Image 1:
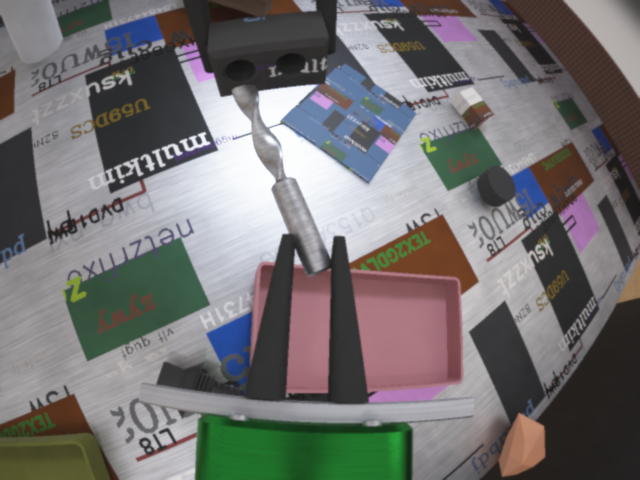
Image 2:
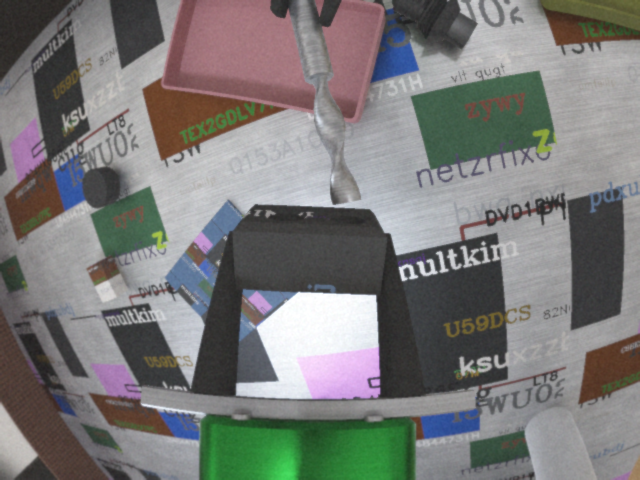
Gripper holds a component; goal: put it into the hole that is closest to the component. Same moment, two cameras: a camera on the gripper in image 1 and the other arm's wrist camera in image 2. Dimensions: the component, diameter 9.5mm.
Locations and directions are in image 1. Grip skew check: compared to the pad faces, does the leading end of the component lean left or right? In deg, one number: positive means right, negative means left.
-26

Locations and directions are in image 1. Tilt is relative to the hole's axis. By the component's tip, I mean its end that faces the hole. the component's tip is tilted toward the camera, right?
yes

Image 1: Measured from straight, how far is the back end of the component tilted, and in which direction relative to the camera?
10°, away from the camera

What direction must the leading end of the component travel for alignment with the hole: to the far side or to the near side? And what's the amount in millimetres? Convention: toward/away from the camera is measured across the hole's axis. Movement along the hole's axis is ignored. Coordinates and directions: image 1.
Near side, 5.4 mm

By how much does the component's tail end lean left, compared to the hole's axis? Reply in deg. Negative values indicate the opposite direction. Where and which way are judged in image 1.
-16
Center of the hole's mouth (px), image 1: (240, 72)
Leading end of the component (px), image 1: (243, 88)
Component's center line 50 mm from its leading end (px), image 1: (293, 207)
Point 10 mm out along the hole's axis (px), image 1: (241, 91)
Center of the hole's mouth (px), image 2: (348, 217)
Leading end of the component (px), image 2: (346, 202)
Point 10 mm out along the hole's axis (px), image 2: (350, 184)
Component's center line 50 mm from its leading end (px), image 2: (313, 54)
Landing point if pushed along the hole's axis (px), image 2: (346, 212)
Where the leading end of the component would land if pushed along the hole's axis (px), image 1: (243, 82)
